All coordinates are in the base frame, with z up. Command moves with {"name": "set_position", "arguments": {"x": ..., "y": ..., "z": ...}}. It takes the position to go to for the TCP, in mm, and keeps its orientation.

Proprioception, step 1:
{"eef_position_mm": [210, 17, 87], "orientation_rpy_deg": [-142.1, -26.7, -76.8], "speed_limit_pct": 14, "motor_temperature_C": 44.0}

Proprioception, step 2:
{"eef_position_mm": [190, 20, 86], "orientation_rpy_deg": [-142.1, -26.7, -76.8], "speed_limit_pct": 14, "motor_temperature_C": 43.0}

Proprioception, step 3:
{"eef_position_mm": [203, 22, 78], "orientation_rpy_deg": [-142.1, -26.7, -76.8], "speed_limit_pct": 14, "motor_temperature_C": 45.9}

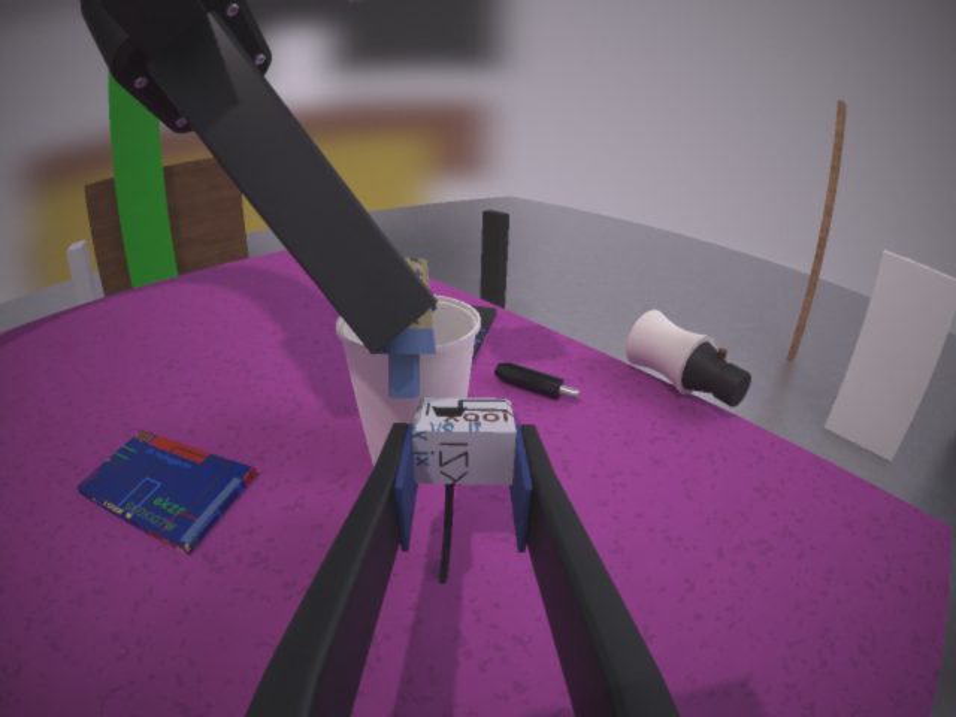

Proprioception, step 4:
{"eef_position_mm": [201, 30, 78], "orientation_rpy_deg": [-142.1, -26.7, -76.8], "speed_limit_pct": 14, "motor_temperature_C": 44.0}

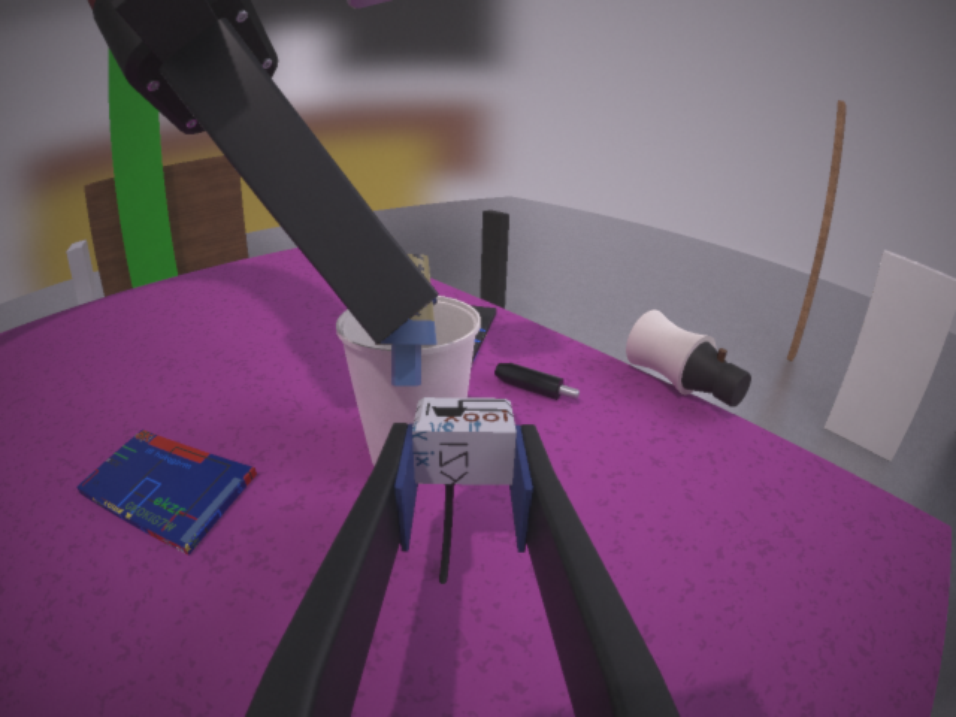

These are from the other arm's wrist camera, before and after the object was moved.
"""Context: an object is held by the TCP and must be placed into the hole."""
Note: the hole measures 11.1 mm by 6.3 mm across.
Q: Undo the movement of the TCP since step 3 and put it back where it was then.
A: {"name": "set_position", "arguments": {"x": 203, "y": 22, "z": 78}}
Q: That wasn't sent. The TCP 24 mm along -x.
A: {"name": "set_position", "arguments": {"x": 177, "y": 30, "z": 78}}
